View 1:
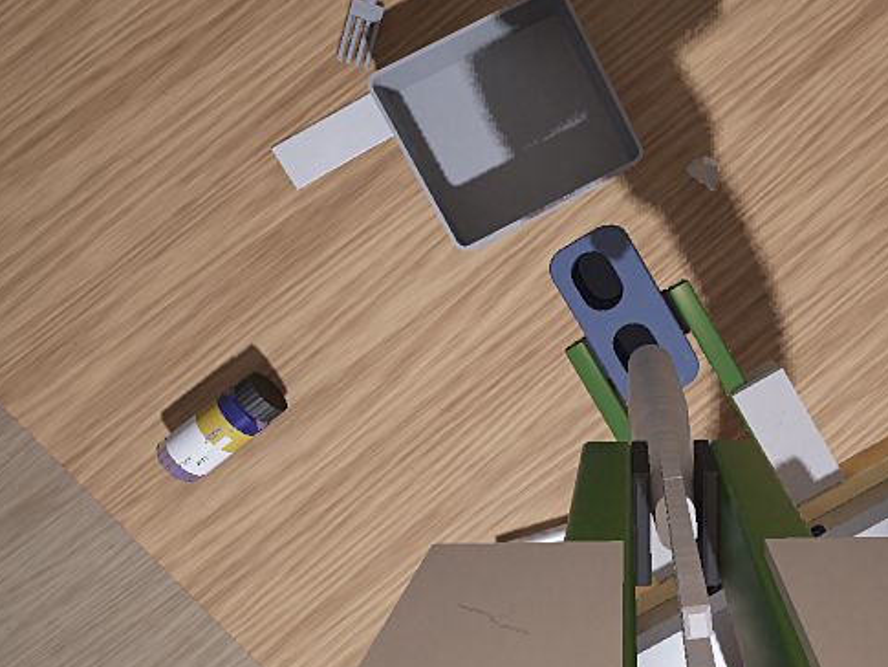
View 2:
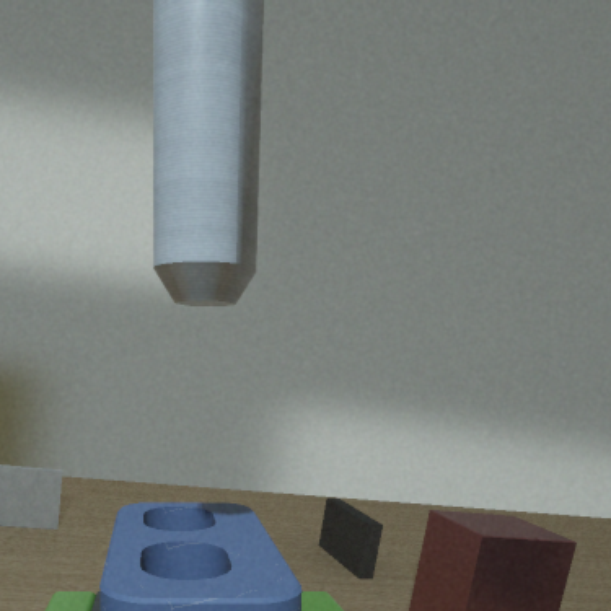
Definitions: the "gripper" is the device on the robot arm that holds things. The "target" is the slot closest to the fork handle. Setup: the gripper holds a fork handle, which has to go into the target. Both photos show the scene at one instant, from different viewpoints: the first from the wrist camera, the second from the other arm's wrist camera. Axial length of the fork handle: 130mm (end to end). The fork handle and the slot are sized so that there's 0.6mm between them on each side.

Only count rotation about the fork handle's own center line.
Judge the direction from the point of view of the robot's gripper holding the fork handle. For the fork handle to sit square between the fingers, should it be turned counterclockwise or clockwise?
Clockwise
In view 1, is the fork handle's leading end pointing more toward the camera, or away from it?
Away
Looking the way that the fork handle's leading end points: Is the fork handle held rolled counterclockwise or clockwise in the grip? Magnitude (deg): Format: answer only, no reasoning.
6° counterclockwise
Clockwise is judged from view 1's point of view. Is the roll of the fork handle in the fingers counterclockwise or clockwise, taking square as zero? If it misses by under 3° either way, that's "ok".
Counterclockwise
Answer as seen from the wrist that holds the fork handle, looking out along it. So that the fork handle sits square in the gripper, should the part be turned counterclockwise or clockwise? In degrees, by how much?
6° clockwise
